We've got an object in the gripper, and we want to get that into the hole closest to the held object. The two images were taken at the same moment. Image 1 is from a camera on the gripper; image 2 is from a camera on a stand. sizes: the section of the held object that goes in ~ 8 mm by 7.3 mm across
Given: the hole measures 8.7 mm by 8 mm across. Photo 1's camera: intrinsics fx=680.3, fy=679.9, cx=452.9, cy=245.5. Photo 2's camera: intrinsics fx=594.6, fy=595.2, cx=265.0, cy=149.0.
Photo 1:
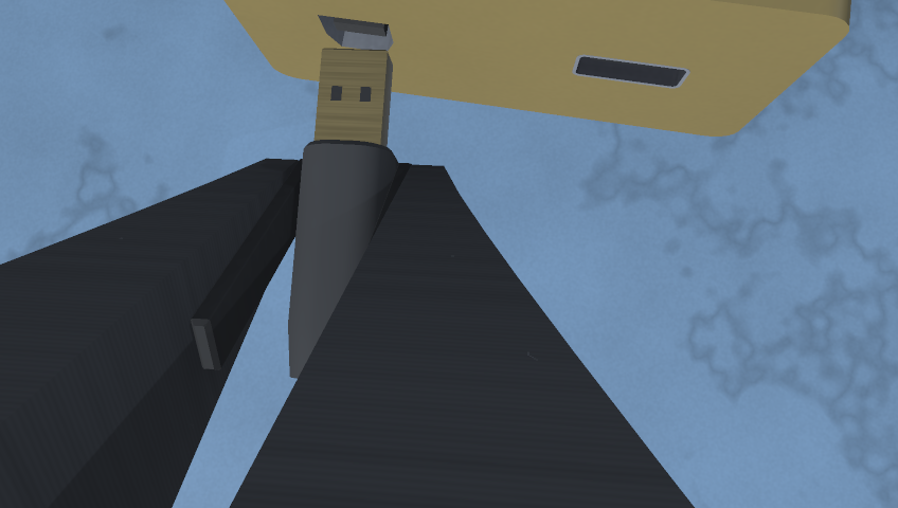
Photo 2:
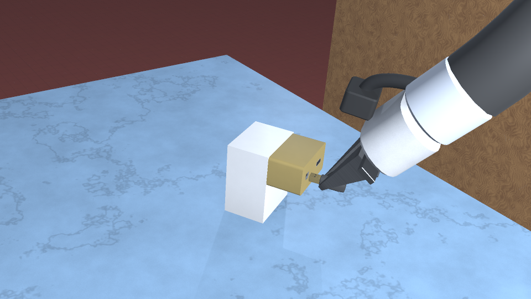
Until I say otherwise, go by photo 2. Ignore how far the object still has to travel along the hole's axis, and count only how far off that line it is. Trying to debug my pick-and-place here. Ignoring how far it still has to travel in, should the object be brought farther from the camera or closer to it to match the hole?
Closer

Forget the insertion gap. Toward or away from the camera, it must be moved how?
Toward the camera
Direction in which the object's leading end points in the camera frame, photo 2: [-0.93, -0.26, 0.24]

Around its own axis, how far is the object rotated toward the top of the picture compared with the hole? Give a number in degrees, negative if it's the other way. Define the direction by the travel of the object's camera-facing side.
-1
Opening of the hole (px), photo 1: (358, 35)
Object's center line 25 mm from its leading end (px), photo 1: (345, 257)

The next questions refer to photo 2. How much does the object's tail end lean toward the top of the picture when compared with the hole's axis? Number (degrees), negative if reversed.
1

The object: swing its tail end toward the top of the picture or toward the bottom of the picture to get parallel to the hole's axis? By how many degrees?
Down, 1°
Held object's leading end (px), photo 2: (309, 177)
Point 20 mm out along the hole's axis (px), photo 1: (328, 188)

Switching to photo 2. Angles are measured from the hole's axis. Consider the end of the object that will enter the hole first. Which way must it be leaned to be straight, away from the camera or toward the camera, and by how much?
Away from the camera, 6°
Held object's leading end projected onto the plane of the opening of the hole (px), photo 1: (365, 38)

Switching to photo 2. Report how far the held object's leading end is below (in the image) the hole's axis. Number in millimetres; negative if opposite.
0.3
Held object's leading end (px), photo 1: (360, 60)
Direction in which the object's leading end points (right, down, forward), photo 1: [0.06, -0.99, 0.12]
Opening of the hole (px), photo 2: (307, 176)
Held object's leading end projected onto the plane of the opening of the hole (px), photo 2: (307, 176)
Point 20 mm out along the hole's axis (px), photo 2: (324, 181)
